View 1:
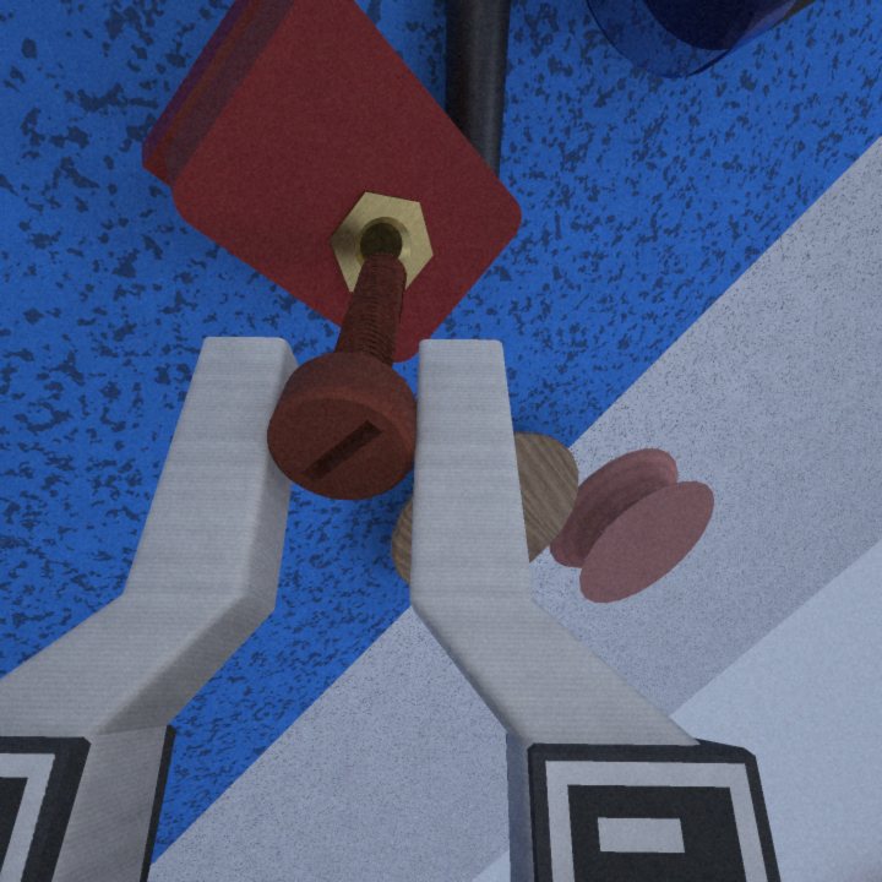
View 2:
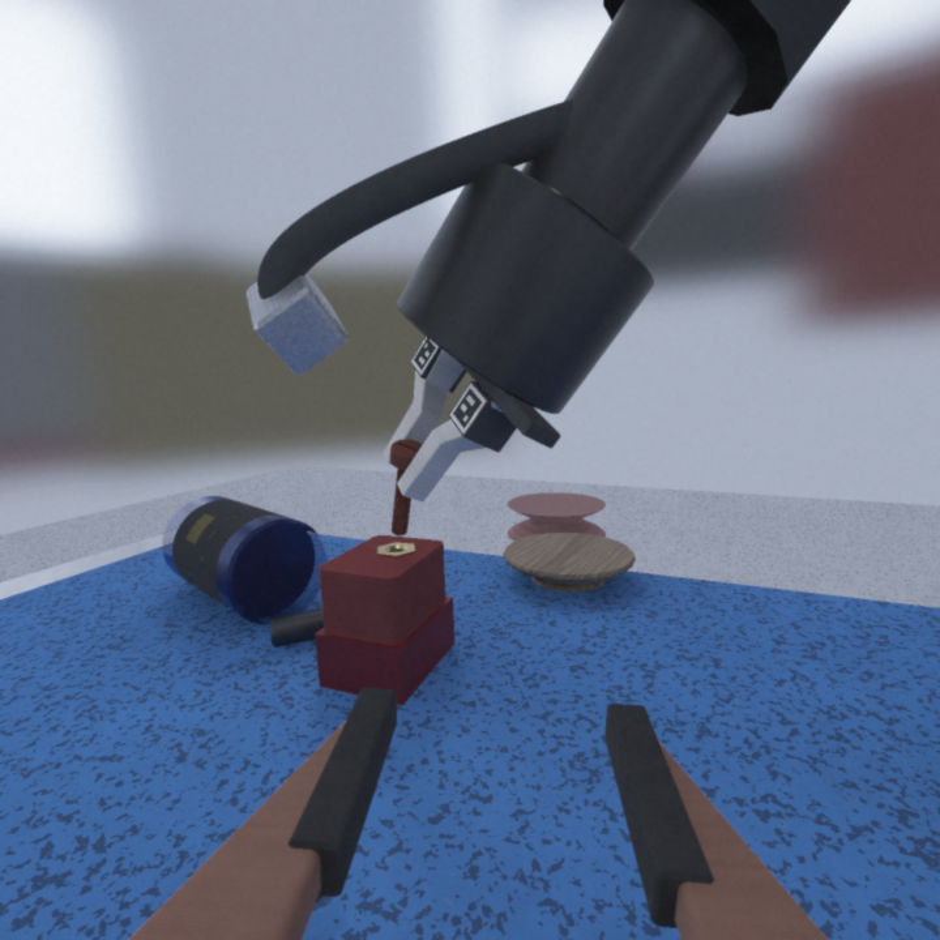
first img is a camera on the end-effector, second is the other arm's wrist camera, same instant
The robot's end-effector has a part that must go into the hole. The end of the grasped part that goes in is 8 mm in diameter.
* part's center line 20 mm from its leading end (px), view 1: (370, 328)
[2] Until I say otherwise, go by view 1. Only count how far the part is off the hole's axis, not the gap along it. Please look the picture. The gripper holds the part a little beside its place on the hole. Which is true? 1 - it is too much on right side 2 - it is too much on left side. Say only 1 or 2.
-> 2
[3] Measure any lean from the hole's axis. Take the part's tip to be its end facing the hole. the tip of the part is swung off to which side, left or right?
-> right
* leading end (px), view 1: (384, 274)
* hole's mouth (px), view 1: (383, 247)
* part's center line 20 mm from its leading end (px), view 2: (402, 497)
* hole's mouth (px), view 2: (396, 548)
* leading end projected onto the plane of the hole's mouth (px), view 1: (366, 256)
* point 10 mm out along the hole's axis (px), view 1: (403, 265)
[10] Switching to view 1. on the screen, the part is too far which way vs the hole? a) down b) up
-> a
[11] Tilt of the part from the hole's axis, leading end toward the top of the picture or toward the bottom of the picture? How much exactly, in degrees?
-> up, 1.0°
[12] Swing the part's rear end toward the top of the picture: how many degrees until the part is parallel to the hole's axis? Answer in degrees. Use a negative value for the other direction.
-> 1.0
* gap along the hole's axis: 9.7 mm
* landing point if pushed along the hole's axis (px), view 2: (400, 550)
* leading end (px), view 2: (399, 531)
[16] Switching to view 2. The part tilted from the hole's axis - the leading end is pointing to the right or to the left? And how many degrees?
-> left, 7.2°
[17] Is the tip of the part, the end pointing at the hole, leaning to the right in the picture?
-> No
